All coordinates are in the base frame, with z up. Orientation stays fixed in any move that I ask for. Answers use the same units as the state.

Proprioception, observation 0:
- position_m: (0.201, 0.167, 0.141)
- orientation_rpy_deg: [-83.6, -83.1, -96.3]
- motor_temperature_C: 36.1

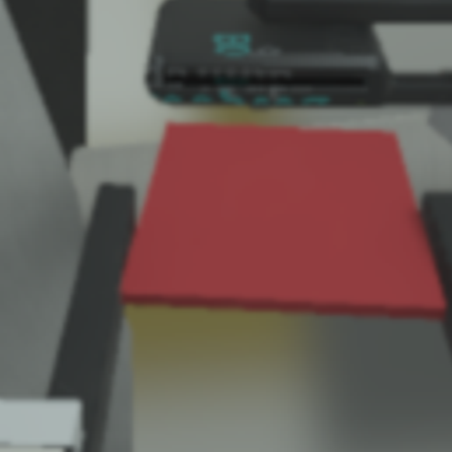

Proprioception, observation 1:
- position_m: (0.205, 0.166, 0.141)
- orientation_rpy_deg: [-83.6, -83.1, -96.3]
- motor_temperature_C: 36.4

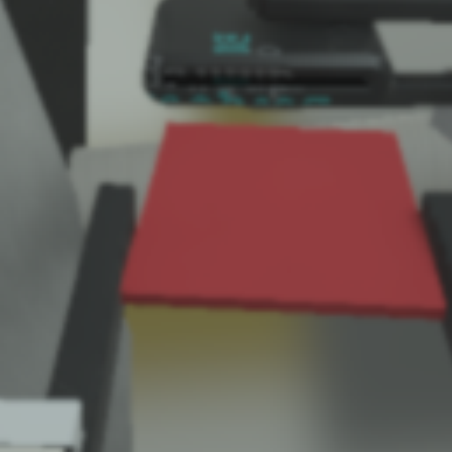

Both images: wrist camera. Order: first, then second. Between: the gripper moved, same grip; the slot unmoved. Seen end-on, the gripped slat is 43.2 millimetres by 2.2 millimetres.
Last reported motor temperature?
36.4 C
